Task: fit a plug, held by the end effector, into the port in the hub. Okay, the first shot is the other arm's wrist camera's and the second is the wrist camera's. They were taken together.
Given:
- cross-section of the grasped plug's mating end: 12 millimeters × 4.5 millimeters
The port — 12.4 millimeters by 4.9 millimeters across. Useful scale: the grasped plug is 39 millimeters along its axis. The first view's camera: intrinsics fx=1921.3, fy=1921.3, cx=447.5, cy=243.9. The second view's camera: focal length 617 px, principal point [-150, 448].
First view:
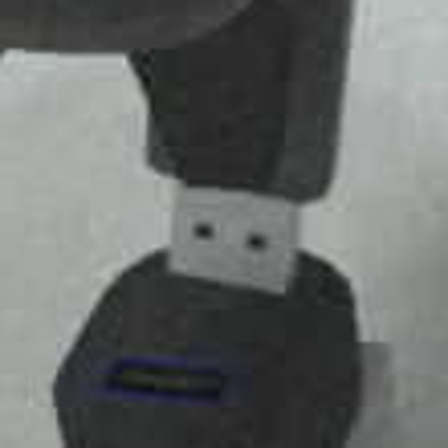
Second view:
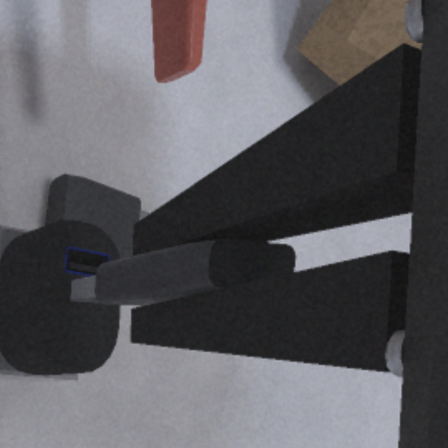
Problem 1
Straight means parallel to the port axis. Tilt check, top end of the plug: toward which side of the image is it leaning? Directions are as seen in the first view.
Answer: Right
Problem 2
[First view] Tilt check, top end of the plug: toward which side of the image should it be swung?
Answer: Left
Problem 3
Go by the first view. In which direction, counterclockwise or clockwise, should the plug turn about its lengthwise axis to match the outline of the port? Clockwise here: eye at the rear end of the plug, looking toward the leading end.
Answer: clockwise
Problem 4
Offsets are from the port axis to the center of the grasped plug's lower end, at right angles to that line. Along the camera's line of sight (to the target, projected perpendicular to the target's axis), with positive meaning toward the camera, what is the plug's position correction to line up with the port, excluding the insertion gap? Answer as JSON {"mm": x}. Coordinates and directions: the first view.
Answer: {"mm": 5.7}
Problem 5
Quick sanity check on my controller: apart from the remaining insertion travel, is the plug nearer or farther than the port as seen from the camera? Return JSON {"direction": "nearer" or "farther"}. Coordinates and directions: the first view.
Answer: {"direction": "farther"}
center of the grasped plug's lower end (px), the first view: [232, 272]
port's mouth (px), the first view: [166, 380]
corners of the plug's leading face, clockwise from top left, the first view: [180, 247], [296, 271], [285, 296], [167, 272]
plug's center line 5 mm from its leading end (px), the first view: [235, 230]
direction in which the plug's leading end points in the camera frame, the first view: [-0.13, 0.82, 0.56]
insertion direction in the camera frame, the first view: [0.05, 0.80, 0.59]
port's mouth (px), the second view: [87, 263]
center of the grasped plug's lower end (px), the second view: [95, 291]
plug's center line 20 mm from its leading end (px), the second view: [163, 280]
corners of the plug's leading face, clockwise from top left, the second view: [71, 279], [119, 282], [118, 303], [69, 301]
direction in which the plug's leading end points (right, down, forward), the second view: [-0.25, -0.14, 0.96]
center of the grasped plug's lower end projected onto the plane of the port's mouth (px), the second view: [68, 297]
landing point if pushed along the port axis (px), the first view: [240, 332]
